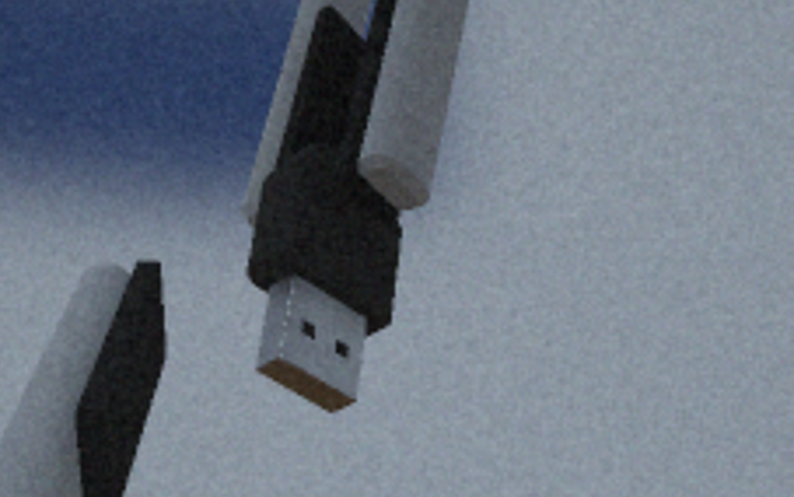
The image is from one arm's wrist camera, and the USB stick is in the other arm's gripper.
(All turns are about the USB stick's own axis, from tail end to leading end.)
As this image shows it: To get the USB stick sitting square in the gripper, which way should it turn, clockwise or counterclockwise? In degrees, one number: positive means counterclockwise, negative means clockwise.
-7
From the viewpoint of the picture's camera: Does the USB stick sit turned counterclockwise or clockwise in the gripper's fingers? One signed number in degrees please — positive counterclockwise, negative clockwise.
7
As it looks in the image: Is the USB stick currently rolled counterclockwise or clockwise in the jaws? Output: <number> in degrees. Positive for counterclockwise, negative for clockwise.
7
